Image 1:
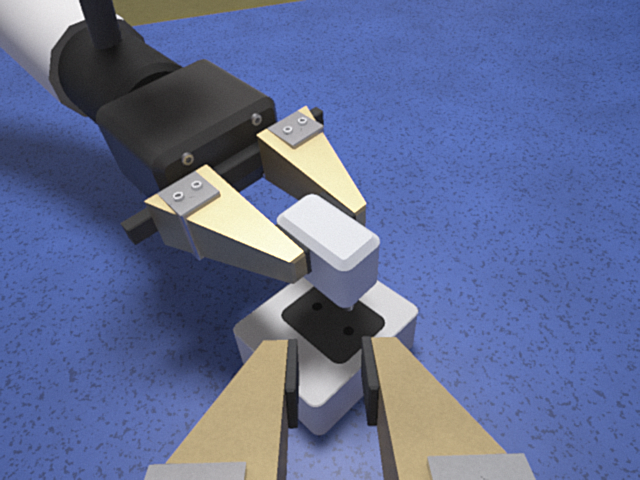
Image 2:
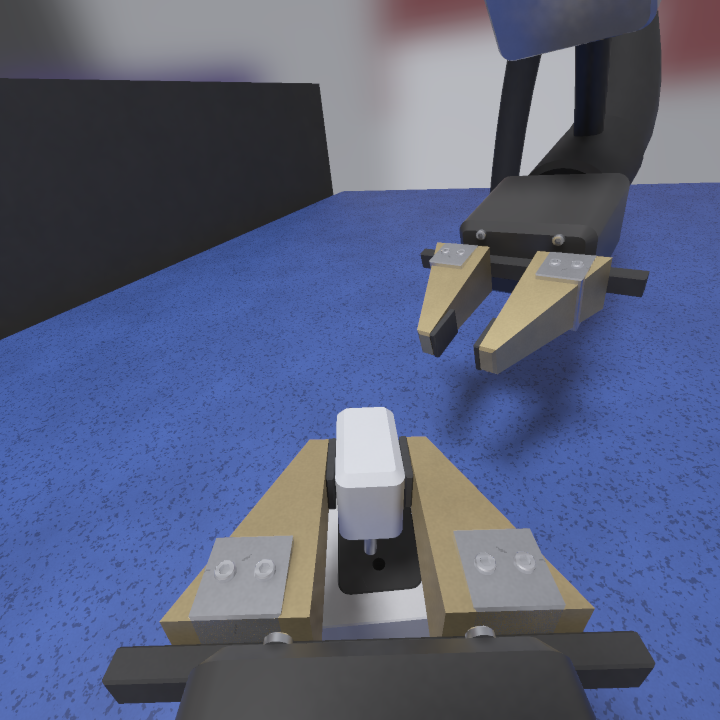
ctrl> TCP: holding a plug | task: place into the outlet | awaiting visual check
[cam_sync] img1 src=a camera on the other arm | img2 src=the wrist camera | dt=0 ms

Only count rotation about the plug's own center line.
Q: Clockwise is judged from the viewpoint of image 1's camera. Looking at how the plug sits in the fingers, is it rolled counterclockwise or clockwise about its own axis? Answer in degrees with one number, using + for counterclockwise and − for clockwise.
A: 1
